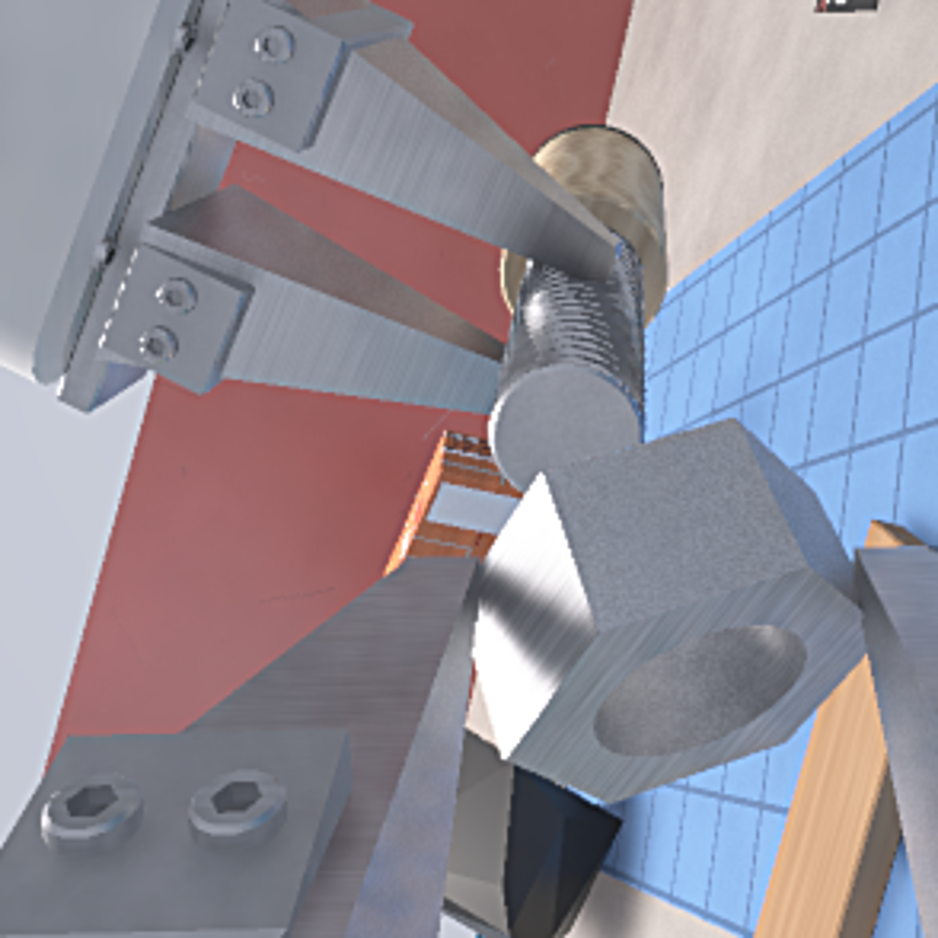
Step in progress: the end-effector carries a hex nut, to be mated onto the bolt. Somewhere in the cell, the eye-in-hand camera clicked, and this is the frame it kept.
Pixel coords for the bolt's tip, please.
[566, 438]
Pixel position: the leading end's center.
[641, 541]
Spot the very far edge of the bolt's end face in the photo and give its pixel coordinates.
[563, 504]
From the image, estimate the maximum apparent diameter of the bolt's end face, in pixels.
147 px
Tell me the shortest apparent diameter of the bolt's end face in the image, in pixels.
134 px
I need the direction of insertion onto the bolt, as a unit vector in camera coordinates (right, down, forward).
[-0.01, -0.28, 0.96]
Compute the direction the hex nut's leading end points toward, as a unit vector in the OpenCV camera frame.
[-0.33, -0.66, 0.68]
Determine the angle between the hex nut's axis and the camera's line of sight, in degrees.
58.6°
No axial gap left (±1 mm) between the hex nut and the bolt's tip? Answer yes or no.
no
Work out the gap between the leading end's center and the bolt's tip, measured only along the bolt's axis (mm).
36 mm
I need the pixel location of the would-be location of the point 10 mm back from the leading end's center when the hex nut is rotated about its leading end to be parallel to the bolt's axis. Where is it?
[641, 595]
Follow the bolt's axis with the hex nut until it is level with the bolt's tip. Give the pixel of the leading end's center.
[639, 397]
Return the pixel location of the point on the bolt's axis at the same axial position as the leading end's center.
[550, 590]
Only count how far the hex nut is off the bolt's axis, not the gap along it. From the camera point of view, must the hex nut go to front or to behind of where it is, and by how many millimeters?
To behind, 6 mm
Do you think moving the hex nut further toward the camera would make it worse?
Yes
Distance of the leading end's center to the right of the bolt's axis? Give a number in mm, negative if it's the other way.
9
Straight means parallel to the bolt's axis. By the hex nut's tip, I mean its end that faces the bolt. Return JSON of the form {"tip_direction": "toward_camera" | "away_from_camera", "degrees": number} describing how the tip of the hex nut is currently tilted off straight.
{"tip_direction": "toward_camera", "degrees": 26.7}
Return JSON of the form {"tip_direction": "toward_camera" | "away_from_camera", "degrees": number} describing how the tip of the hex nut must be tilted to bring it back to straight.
{"tip_direction": "away_from_camera", "degrees": 26.7}
